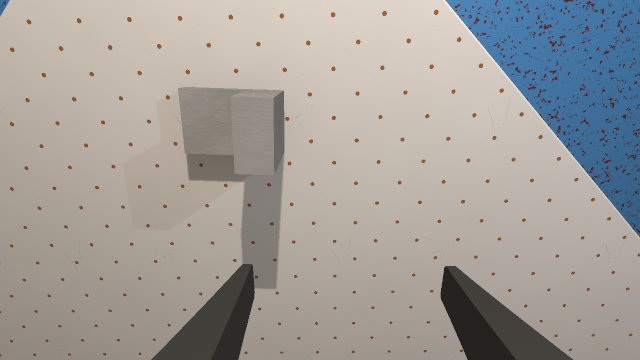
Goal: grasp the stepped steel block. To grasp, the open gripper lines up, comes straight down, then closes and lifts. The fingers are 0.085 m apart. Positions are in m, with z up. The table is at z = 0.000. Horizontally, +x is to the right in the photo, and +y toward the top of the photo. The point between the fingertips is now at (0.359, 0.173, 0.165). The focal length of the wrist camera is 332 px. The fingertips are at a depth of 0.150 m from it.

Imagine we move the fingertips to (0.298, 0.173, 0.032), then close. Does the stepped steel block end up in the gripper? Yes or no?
No

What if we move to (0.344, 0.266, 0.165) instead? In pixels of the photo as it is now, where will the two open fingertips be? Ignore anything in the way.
(193, 61) and (429, 62)

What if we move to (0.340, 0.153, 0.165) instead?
(214, 315) and (394, 317)

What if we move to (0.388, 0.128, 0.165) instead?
(317, 356) and (489, 358)

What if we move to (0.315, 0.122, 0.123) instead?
(202, 305) and (338, 307)

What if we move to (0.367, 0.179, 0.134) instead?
(279, 234) and (438, 236)

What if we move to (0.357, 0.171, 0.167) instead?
(248, 284) and (438, 286)

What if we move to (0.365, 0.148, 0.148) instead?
(274, 299) and (436, 301)

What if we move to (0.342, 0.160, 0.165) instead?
(218, 302) and (401, 303)
